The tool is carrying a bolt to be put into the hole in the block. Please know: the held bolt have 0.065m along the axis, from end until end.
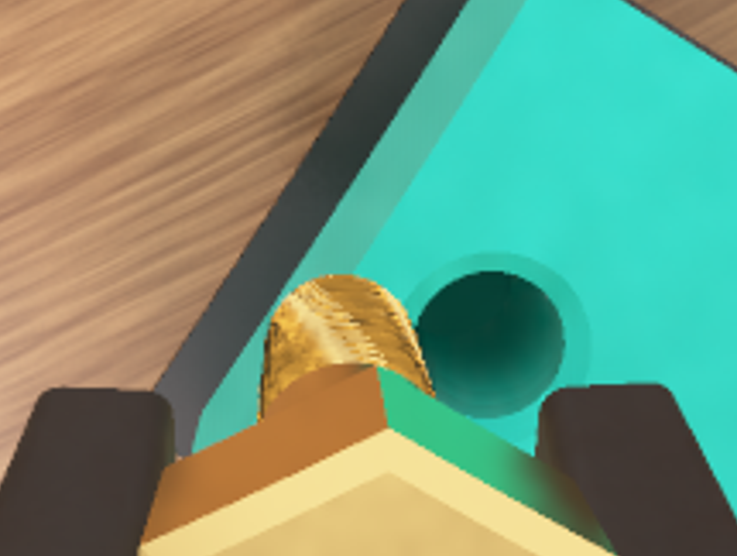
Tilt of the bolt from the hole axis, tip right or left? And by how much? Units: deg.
0°
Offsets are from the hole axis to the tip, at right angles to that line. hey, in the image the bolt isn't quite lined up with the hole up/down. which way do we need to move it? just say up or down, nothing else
down
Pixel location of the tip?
[340, 343]
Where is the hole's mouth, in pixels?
[491, 350]
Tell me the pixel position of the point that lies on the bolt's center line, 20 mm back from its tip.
[346, 407]
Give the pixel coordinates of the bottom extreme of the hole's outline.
[490, 424]
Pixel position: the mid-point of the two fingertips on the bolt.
[355, 495]
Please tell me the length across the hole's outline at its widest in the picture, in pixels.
156
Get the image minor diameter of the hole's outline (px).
147
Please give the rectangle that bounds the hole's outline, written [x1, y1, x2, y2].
[413, 275, 568, 424]
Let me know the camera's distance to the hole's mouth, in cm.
13.3 cm
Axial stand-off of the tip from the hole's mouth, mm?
Can't tell exactly when looking along the axis: probably 0 to 14 mm. A side view would help.
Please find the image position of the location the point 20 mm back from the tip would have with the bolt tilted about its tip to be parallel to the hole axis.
[346, 407]
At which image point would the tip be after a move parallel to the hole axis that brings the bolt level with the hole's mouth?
[338, 324]
